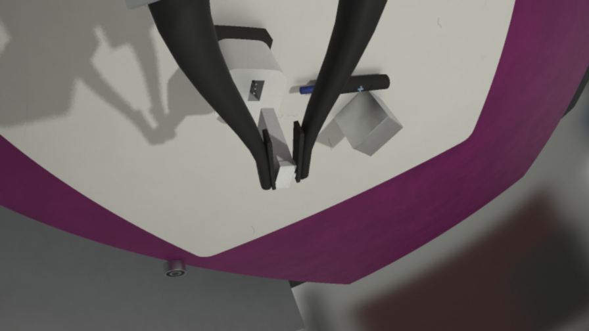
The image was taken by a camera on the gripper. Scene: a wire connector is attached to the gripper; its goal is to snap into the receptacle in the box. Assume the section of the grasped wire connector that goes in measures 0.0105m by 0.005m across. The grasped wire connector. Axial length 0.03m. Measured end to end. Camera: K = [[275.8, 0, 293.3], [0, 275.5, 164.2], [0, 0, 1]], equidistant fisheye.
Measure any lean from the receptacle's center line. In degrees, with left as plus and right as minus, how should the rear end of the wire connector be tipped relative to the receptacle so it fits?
-2.4°
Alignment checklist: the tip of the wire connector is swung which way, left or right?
right
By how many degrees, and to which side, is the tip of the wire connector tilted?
2.4° to the right
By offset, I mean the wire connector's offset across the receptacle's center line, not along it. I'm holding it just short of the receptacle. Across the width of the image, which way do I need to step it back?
To the right.
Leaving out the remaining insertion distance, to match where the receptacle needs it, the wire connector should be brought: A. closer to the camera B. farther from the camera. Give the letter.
A
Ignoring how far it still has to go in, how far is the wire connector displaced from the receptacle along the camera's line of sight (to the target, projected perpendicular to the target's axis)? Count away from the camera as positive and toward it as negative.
+1.2 mm
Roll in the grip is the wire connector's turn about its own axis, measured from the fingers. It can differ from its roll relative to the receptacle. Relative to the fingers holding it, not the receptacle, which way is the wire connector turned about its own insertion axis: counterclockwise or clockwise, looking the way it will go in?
Clockwise
